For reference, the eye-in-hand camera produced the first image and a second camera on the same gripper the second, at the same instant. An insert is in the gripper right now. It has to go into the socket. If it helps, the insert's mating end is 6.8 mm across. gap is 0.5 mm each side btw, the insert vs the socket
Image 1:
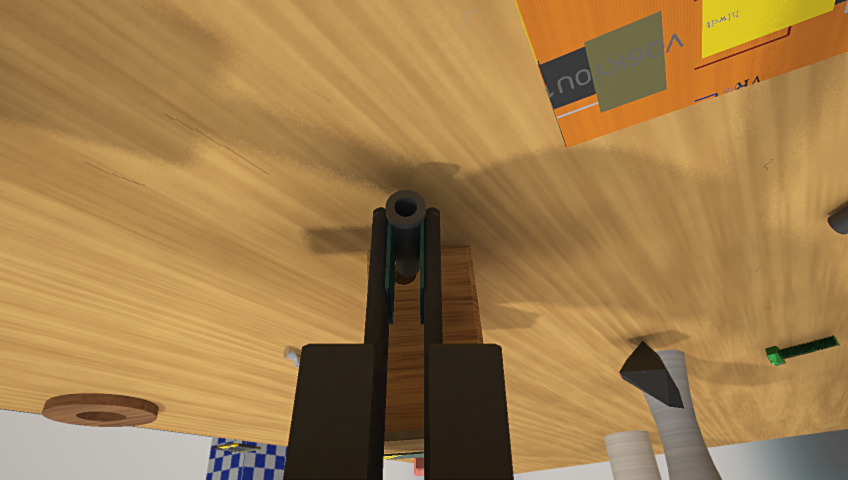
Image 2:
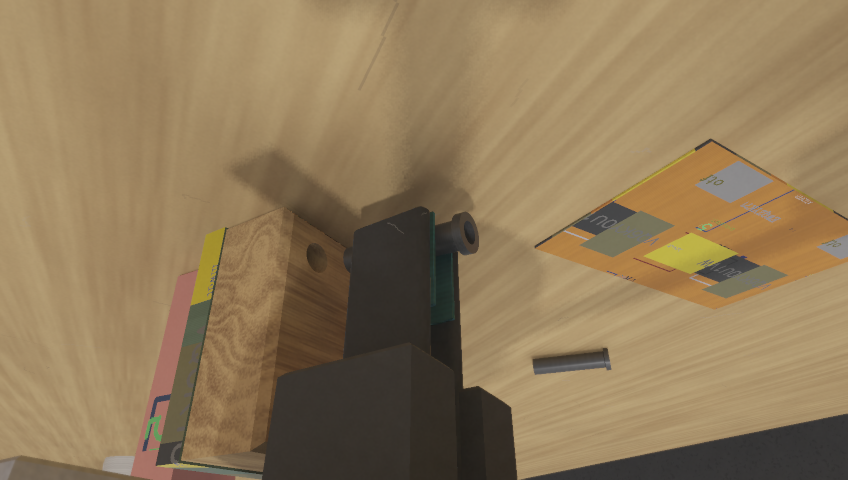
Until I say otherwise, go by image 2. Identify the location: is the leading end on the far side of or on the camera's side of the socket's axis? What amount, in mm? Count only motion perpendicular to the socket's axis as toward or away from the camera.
Camera's side, 0.6 mm
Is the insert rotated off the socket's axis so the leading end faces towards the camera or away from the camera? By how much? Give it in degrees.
Away, 2°
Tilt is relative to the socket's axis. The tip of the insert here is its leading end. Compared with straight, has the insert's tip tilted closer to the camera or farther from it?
Farther from the camera.
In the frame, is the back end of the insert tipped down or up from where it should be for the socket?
down
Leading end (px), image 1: (408, 265)
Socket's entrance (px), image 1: (403, 273)
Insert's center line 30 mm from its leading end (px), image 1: (405, 210)
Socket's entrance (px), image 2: (317, 257)
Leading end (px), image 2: (352, 260)
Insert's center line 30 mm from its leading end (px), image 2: (462, 234)
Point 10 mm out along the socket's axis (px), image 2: (348, 247)
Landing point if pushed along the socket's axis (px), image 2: (320, 271)
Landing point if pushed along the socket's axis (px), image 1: (409, 282)
